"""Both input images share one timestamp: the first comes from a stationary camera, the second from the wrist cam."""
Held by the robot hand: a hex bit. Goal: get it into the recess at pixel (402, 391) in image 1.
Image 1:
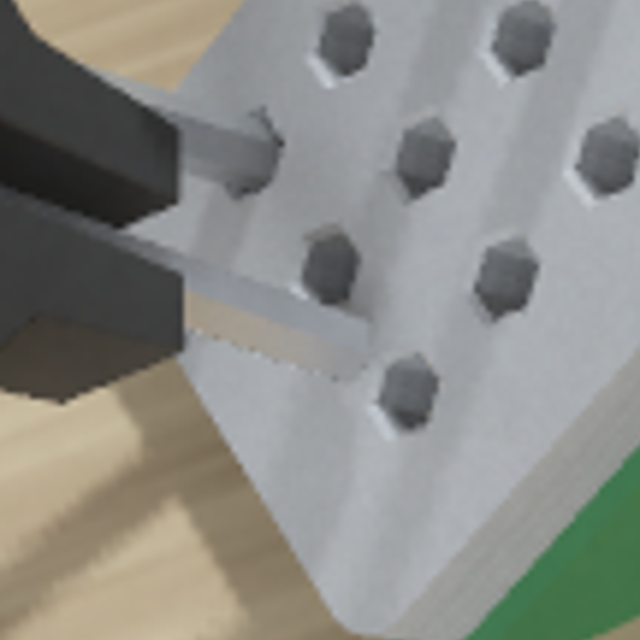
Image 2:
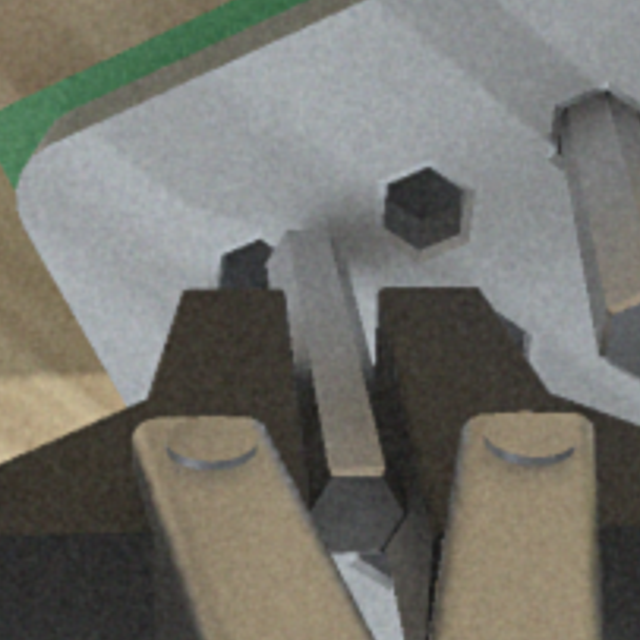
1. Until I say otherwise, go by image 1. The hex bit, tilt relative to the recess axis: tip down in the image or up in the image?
down
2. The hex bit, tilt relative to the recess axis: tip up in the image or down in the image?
down
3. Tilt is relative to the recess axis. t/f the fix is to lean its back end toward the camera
true
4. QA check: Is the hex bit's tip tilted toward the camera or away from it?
The tip is tilted 7° toward the camera.
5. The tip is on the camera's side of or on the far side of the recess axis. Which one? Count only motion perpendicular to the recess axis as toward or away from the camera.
far side
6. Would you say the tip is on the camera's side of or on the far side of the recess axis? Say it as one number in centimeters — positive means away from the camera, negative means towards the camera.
0.43
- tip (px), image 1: (352, 352)
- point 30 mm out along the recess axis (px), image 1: (114, 322)
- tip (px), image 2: (306, 260)
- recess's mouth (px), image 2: (256, 282)
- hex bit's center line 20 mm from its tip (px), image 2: (325, 358)
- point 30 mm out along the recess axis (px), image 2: (212, 468)
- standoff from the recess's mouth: 0.20 cm
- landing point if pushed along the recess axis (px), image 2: (307, 251)
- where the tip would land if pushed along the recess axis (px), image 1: (369, 356)
